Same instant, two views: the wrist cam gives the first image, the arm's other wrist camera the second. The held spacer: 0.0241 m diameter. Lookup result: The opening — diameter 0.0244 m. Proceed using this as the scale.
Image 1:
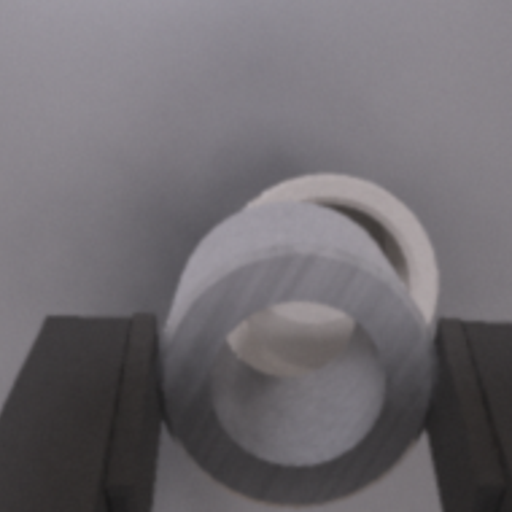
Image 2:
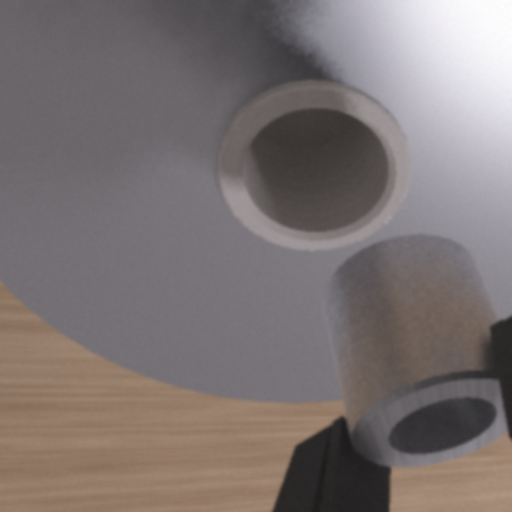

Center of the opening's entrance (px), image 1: [326, 291]
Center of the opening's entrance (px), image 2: [319, 180]
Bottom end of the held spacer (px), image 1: [288, 312]
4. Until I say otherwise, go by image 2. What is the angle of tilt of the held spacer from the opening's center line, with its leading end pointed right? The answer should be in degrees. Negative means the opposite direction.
0.0
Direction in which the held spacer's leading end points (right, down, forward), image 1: [-0.07, -0.36, 0.93]
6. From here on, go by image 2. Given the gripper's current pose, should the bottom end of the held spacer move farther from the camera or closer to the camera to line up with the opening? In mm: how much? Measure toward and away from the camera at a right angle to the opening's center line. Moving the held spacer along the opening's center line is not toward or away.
Closer, 0.9 mm
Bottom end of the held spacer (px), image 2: [403, 296]
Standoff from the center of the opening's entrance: 27.6 mm
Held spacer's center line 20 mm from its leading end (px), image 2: [437, 409]
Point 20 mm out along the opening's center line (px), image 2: [341, 267]
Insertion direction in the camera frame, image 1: [-0.07, -0.36, 0.93]
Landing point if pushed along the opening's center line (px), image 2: [366, 174]
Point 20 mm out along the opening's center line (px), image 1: [339, 333]
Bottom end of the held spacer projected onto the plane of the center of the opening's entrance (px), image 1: [280, 258]
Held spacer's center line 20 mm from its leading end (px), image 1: [297, 375]
